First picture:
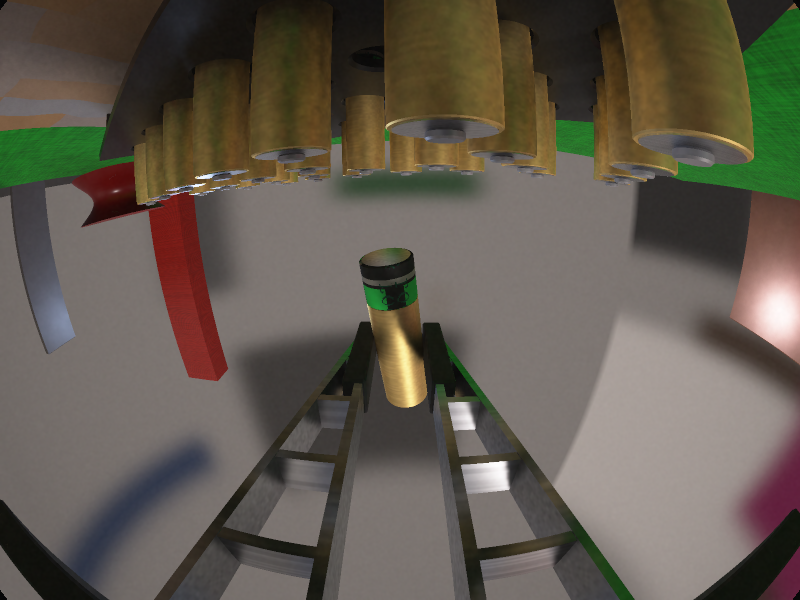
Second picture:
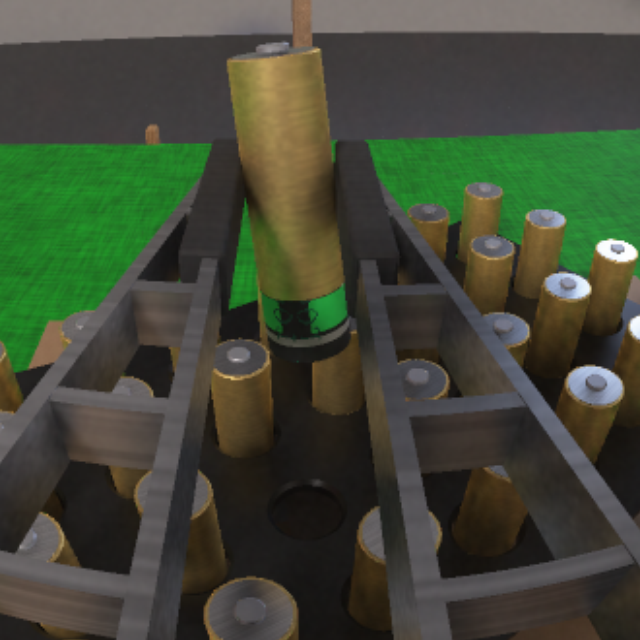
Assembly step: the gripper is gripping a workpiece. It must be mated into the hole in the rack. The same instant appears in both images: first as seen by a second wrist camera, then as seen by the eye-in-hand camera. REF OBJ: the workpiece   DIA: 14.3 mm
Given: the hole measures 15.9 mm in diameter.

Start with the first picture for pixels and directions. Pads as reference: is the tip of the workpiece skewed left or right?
left

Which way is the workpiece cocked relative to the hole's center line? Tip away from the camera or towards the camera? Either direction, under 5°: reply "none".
towards

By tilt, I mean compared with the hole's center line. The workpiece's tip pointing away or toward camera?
toward

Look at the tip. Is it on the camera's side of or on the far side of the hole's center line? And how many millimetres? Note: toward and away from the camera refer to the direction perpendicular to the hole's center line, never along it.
0.6 mm to the far side

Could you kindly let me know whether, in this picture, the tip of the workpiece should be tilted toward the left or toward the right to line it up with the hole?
The tip should be tilted toward the right.

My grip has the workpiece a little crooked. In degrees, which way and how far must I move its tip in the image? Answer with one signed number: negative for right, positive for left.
-6°
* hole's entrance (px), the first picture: [383, 60]
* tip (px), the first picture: [385, 256]
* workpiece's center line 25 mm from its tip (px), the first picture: [397, 334]
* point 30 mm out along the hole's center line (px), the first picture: [385, 171]
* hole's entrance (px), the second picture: [307, 508]
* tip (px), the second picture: [309, 341]
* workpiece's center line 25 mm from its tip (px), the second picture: [292, 209]
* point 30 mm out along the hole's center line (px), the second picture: [307, 426]
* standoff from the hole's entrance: 51.8 mm
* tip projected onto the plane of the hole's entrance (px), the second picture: [309, 506]
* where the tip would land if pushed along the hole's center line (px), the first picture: [381, 61]
